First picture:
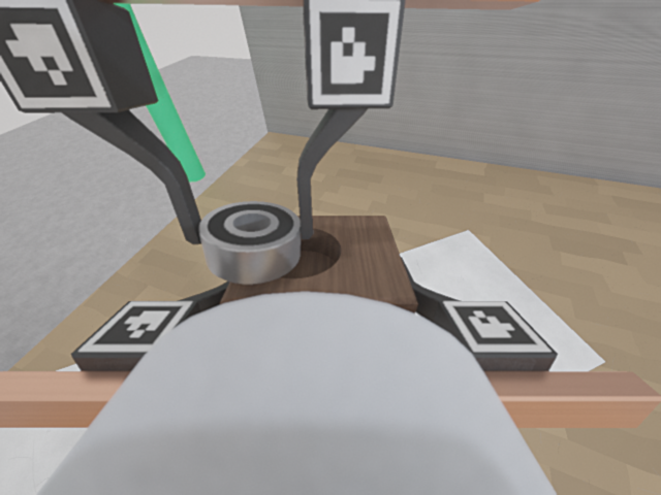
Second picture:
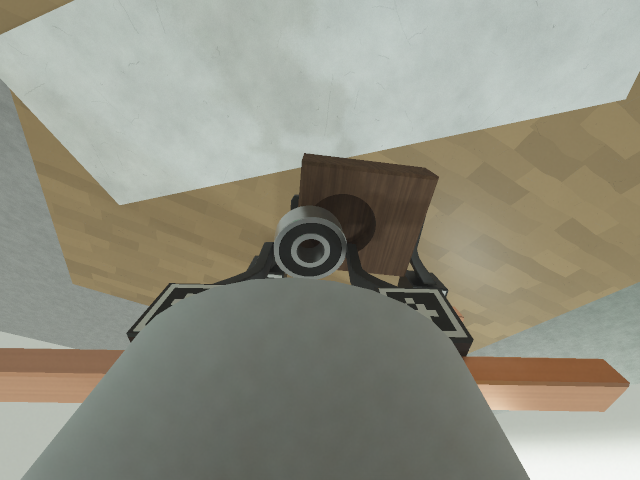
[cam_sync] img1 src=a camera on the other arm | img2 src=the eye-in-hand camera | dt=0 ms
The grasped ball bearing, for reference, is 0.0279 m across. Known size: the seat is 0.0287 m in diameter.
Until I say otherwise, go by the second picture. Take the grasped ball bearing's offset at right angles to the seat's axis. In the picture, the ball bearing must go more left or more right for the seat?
More right

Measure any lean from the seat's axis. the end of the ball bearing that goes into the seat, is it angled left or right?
left

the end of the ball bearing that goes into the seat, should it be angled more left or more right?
right

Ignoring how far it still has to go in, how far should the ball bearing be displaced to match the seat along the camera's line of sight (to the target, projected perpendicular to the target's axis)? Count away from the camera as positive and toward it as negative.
-3 mm

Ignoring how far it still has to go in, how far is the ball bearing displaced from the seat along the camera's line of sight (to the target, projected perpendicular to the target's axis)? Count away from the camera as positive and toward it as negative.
+3 mm

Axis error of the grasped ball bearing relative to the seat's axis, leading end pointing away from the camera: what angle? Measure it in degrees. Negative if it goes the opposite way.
0

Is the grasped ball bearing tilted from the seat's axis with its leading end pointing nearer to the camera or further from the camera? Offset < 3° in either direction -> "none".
none
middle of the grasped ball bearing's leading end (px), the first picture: (254, 252)
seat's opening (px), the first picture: (298, 249)
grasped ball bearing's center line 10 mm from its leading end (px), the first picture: (252, 225)
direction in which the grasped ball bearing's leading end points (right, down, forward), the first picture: [-0.10, 0.81, 0.57]
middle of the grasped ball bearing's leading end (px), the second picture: (309, 237)
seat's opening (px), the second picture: (341, 227)
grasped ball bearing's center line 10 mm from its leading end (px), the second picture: (310, 249)
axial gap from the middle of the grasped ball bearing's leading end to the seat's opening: 0.002 m
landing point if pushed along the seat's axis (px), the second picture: (309, 234)
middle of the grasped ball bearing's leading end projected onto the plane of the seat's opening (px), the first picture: (256, 258)
